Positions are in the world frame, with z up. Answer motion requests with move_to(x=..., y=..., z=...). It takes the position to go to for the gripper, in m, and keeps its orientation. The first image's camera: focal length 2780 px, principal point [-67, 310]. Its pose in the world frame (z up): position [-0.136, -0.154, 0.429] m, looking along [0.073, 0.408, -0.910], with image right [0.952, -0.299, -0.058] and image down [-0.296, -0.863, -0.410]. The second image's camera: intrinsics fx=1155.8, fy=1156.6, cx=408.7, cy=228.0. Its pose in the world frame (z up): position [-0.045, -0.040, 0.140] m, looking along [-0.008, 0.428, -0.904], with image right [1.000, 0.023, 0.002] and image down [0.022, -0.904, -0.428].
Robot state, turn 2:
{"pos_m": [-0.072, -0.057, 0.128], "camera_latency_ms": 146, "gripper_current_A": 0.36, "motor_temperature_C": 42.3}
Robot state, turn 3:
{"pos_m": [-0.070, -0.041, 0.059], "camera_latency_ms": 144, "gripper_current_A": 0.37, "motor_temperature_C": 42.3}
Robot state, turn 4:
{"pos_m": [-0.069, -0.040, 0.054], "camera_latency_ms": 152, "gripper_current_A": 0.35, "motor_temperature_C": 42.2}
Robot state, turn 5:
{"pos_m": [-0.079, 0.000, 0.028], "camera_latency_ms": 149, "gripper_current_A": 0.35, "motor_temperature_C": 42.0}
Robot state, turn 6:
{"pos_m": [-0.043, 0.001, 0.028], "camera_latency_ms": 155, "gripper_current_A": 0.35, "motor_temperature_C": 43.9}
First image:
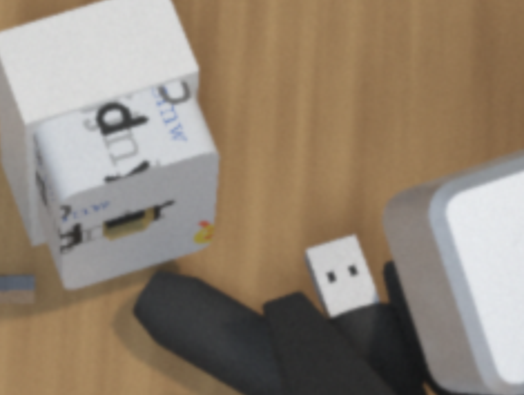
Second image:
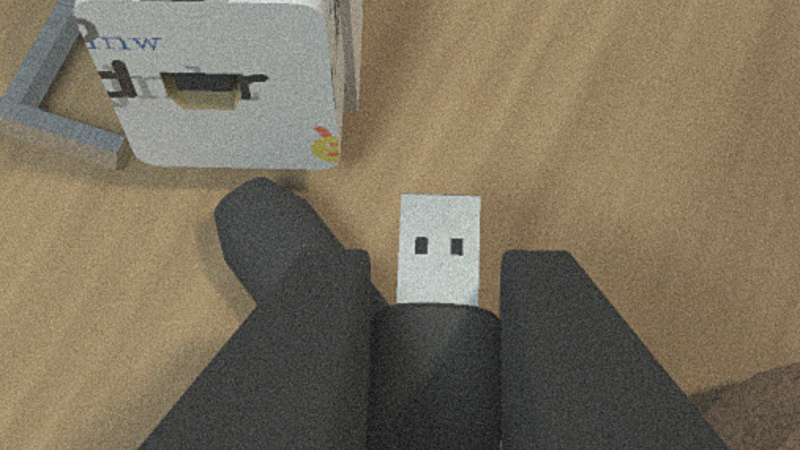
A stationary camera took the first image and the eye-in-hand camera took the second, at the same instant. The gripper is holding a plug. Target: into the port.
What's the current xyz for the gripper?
[-0.043, 0.001, 0.028]
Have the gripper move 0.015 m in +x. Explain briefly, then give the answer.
Now at [-0.043, 0.001, 0.028]
Move by [0.015, 0.000, 0.000]
x: -0.043 + 0.015 = -0.028
y: 0.001 + 0.000 = 0.001
z: 0.028 + 0.000 = 0.028
So: move_to(x=-0.028, y=0.001, z=0.028)
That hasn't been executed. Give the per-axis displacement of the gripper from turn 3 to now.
[0.027, 0.042, -0.031]
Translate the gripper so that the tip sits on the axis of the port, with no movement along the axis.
move_to(x=-0.070, y=0.001, z=0.023)
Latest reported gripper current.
0.35 A
